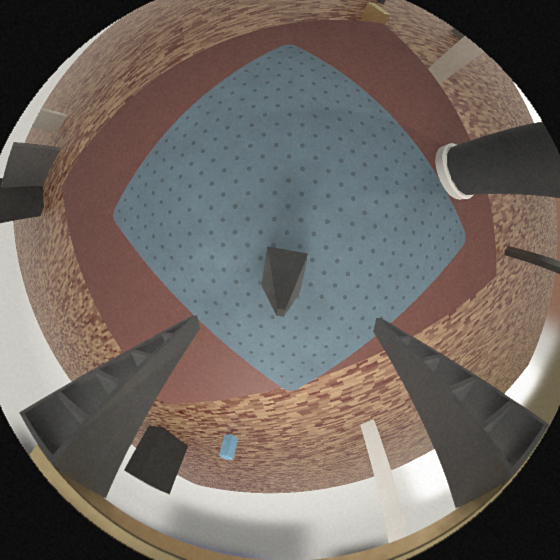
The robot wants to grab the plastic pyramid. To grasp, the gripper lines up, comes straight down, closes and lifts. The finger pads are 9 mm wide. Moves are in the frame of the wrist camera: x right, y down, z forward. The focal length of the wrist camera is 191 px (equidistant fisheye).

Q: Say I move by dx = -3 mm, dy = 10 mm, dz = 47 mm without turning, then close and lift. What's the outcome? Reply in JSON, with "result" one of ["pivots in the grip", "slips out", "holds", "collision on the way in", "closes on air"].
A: {"result": "closes on air"}

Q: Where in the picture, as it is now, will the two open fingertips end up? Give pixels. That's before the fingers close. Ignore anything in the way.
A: (219, 322) and (344, 324)

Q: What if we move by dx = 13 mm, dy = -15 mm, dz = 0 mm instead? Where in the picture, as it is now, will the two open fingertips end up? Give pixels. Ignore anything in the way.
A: (217, 297) and (393, 298)

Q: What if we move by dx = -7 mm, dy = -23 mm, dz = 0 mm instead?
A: (187, 283) and (366, 285)
